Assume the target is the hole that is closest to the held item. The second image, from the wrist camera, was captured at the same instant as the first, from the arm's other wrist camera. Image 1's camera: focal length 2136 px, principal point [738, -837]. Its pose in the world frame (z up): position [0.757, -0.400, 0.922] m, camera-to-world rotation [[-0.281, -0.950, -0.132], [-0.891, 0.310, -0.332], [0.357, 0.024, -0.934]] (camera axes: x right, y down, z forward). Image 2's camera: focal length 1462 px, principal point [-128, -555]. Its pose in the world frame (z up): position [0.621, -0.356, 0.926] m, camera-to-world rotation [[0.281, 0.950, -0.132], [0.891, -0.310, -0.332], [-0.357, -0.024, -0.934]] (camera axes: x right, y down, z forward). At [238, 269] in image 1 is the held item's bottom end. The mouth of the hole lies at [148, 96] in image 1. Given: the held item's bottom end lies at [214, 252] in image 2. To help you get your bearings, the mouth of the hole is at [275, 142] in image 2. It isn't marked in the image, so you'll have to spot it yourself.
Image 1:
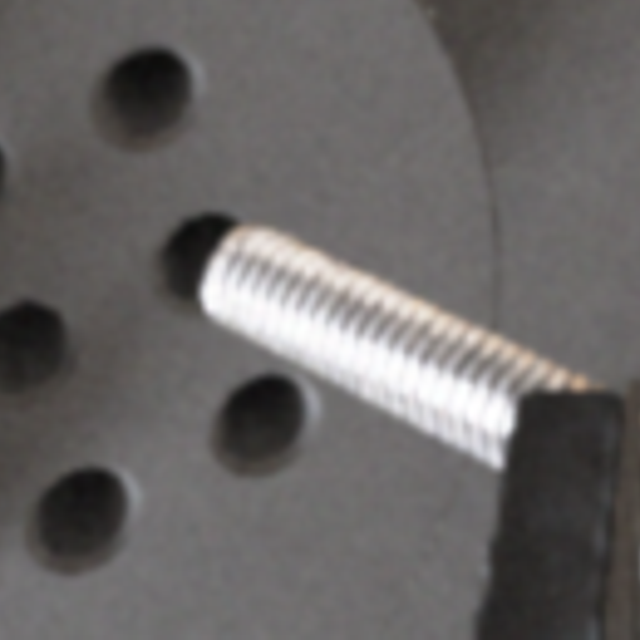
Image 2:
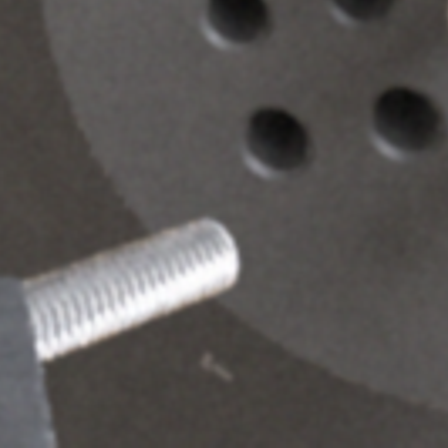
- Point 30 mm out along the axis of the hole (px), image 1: [197, 312]
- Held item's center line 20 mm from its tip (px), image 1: [478, 391]
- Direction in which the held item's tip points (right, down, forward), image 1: [-0.82, -0.06, 0.57]
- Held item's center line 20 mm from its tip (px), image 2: [49, 314]
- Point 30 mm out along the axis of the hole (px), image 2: [242, 286]
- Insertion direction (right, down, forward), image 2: [0.36, 0.02, 0.93]
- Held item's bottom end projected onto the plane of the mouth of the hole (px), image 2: [247, 135]
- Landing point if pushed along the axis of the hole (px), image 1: [190, 93]

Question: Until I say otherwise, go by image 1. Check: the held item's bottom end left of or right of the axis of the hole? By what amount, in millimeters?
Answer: Right, 2.9 mm

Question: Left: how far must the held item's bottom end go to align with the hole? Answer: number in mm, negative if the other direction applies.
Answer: 2.9

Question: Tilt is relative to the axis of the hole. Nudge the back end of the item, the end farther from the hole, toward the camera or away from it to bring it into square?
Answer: Toward the camera

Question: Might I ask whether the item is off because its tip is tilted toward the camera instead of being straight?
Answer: Yes

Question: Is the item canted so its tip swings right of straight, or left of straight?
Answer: Left

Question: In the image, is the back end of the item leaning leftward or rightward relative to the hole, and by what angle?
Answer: Rightward, 33°

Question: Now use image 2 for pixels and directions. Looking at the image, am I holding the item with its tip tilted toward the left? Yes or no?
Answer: No
